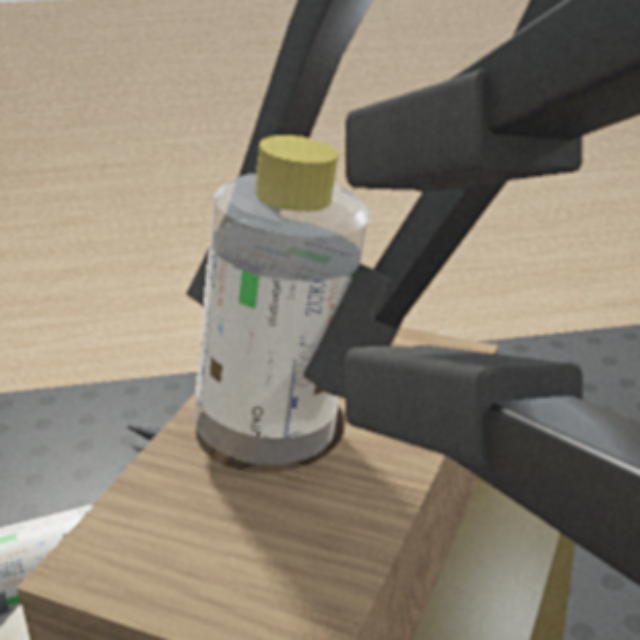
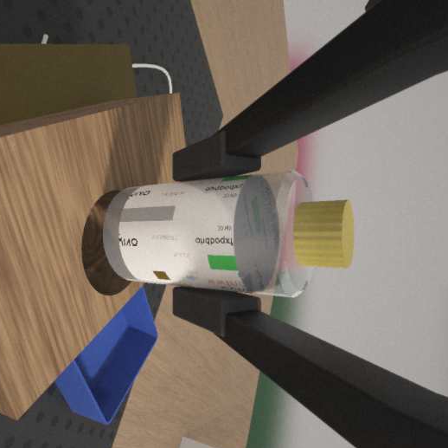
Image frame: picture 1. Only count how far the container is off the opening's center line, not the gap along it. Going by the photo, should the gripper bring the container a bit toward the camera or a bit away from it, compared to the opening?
A bit away from the camera, 6.2 mm.

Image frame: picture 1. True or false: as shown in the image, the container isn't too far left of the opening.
False

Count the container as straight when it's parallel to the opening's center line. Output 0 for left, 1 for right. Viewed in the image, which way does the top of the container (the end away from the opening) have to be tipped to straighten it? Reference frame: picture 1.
0

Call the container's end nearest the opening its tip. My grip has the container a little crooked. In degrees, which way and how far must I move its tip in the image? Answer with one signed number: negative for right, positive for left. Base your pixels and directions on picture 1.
-9.4°

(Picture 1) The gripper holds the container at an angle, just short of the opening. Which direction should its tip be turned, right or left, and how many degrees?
Right, 9.4 degrees

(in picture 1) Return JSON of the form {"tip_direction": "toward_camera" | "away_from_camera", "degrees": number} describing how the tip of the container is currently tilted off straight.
{"tip_direction": "toward_camera", "degrees": 2.3}
